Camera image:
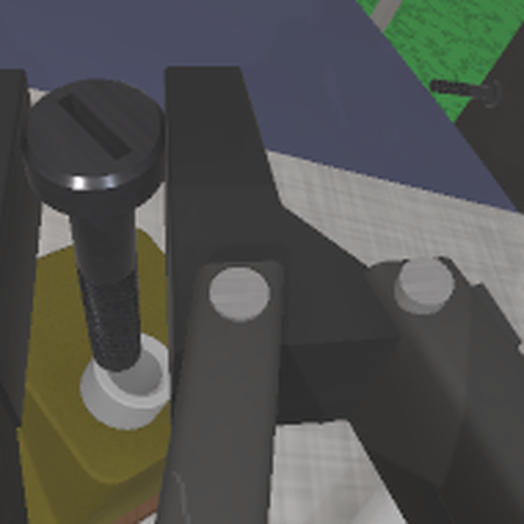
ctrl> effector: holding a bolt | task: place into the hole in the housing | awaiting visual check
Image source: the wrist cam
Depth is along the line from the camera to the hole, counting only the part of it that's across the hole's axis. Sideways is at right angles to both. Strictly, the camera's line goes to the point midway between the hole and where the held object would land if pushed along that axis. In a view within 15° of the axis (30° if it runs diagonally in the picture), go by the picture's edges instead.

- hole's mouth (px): (137, 367)
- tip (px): (116, 350)
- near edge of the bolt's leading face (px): (105, 370)
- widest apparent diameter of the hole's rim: 55 px
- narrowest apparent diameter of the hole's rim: 45 px
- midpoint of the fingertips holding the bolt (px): (99, 130)
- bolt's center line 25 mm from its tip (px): (107, 269)
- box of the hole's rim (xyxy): [110, 344, 163, 392]
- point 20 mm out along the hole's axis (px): (178, 305)
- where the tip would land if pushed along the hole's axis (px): (104, 371)

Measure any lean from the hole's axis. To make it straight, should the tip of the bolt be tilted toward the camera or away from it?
The tip should be tilted 14° toward the camera.

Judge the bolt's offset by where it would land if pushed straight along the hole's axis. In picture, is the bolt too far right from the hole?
No

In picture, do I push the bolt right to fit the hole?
Yes

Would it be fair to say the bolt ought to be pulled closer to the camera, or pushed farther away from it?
pushed
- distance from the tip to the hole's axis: 5.9 mm
